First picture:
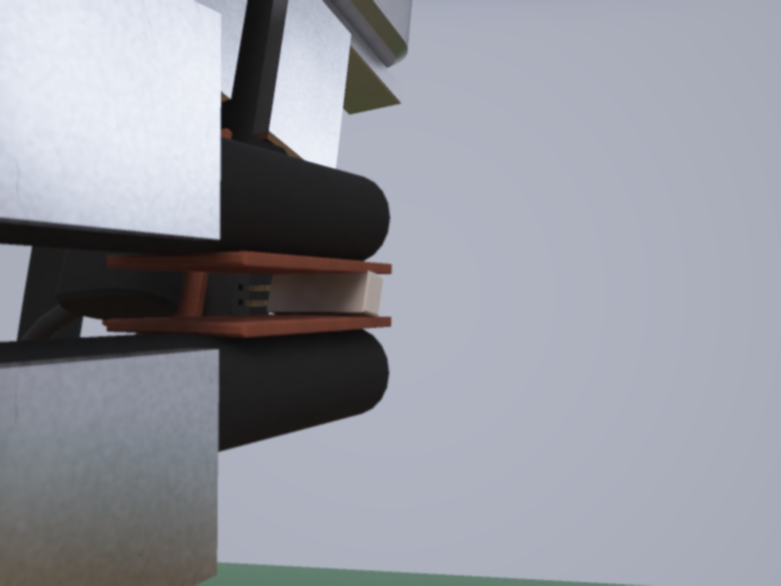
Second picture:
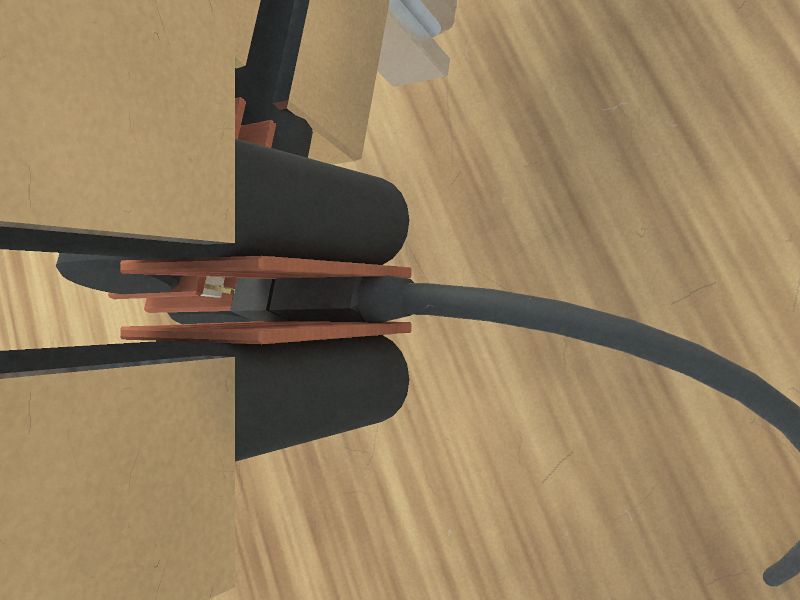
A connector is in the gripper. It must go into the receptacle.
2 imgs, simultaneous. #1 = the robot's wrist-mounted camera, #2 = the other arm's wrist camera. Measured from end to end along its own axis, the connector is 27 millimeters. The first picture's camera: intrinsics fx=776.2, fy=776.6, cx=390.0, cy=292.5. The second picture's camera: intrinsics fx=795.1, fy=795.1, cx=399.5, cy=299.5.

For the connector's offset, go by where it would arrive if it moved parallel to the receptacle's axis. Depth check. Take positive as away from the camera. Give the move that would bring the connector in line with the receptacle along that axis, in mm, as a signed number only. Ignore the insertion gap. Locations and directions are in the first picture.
+1.8

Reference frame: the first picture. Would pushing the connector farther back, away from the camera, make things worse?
No

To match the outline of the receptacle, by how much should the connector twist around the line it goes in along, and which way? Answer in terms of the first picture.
Anticlockwise, 13.4°.

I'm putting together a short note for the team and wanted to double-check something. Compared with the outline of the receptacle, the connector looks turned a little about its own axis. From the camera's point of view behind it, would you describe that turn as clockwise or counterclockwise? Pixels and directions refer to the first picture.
Clockwise

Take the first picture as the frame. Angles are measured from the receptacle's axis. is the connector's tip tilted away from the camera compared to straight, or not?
yes

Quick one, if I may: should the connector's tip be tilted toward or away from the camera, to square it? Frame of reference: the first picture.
Toward

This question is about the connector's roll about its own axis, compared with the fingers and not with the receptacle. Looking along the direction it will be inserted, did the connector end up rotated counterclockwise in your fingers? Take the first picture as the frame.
No

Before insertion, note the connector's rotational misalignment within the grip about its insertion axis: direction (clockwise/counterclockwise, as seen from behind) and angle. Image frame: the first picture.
Clockwise, 13.3°
